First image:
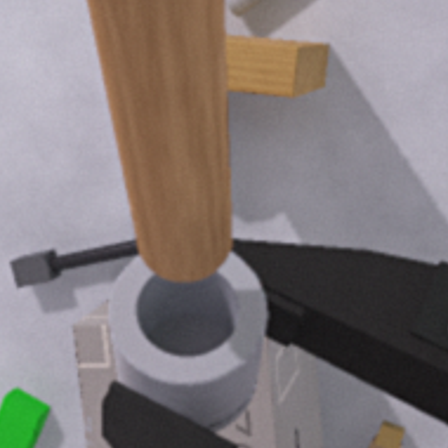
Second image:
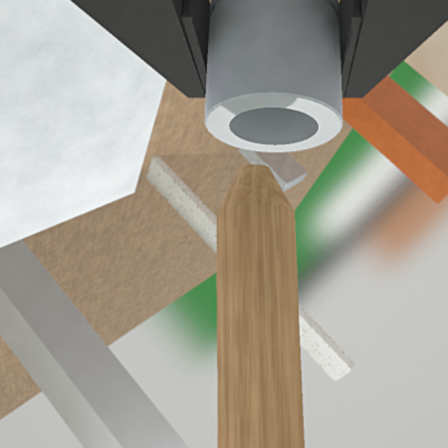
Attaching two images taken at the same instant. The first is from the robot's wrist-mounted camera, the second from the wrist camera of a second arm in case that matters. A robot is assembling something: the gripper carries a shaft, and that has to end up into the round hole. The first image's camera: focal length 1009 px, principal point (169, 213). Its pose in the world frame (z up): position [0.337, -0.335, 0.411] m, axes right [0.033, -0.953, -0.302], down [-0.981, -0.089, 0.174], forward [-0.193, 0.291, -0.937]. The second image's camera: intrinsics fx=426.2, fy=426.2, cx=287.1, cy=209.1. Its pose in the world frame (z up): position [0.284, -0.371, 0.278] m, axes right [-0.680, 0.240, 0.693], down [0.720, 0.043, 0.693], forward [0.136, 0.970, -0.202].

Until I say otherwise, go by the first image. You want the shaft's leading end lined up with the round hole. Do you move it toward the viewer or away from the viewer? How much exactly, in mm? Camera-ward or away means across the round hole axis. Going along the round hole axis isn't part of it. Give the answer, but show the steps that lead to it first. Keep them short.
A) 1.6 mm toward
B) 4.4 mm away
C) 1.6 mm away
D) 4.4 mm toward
The first image: leading end at (188, 265), round hole at (187, 308)
The second image: leading end at (254, 168), round hole at (273, 128)
Let g be the gap along the axis, d the offset away from the first image's camera, and s the offset to the right in the first image
s ≈ 0.2 mm
In the first image it looks 7.5 mm out along the axis: 0.43 g + 0.9 d = 7.5
In the second image it looks 8.3 mm out along the axis: 0.91 g + 0.2 d - 0.36 s = 8.3
Solving: g = 8.2 mm, d = 4.4 mm
Answer: D

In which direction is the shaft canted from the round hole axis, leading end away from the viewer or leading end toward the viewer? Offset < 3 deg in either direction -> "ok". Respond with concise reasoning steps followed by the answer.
Leading end at (188, 265)
50 mm back along its center line: (167, 89)
If it were straight, that would be at (186, 83)
The difference has a component of 5.6 px toward the viewer
At about 6.15 px/mm, that's 5.6 / 6.15 = 0.9 mm
Its tail end leans asin(0.9 / 50) = 1° that way, so its leading end points away from the viewer
Answer: ok

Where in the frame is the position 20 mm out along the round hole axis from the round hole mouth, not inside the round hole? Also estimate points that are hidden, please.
(186, 254)

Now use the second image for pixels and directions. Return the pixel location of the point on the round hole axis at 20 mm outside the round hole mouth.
(273, 223)

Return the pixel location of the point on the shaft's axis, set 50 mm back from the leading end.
(261, 432)

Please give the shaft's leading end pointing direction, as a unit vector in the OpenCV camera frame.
[-0.04, -0.98, 0.20]

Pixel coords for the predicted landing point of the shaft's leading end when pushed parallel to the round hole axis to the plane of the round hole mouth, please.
(255, 131)

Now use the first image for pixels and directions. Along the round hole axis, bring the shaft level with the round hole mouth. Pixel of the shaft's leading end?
(188, 286)
